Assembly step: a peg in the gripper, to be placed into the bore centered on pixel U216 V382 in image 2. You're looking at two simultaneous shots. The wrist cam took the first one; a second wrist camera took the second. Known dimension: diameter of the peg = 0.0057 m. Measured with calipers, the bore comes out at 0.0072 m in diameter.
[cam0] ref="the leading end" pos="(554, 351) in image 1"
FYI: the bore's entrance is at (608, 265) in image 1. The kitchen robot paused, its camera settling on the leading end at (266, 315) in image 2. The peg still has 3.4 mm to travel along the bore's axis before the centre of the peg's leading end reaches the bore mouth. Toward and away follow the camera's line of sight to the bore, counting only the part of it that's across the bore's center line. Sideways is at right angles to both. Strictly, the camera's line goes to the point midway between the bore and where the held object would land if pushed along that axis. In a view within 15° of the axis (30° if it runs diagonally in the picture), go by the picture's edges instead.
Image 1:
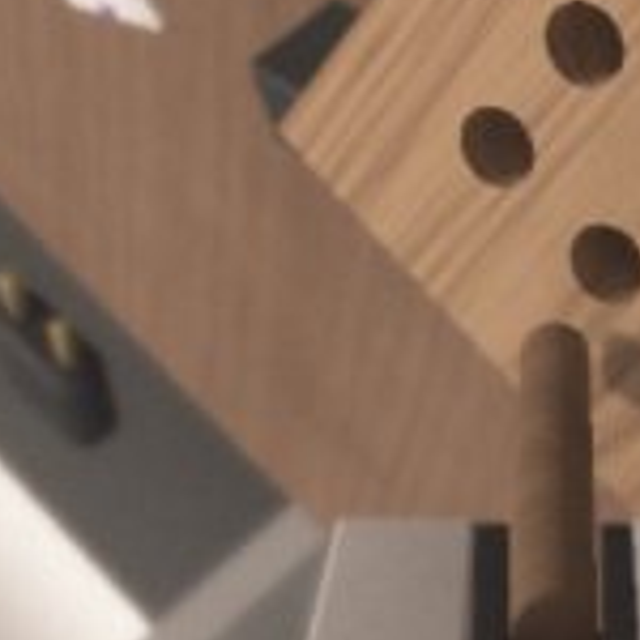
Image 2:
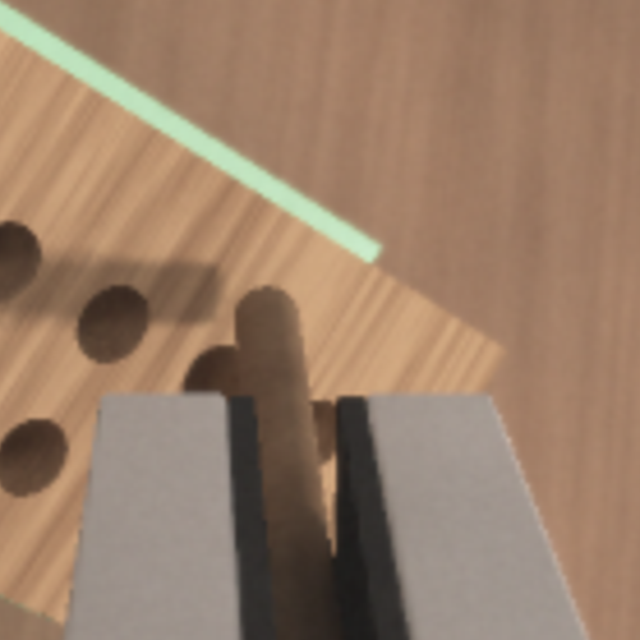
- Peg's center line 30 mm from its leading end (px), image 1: (554, 561)
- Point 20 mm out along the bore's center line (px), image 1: (476, 369)
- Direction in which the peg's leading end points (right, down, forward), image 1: [0.00, -0.41, 0.91]
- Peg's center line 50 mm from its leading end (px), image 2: (300, 634)
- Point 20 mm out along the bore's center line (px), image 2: (344, 478)
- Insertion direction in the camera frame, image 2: [-0.51, -0.23, 0.83]
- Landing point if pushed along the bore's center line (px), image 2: (246, 300)
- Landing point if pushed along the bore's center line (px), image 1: (575, 334)

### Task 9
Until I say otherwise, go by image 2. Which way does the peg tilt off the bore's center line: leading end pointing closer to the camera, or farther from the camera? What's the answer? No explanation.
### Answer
Farther

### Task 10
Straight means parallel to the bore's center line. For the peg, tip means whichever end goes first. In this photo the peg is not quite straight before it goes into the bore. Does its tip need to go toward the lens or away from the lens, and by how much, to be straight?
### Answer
Toward the lens, 23°

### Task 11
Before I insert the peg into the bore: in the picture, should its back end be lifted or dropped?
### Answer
Lifted

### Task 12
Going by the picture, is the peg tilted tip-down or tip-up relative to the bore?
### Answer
tip-up

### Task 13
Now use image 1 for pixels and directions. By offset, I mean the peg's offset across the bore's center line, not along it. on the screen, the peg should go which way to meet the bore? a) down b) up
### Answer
b

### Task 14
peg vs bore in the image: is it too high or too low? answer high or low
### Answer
low

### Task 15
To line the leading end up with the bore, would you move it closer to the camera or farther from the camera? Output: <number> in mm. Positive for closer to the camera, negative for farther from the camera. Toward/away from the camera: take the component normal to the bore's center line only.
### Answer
7.2
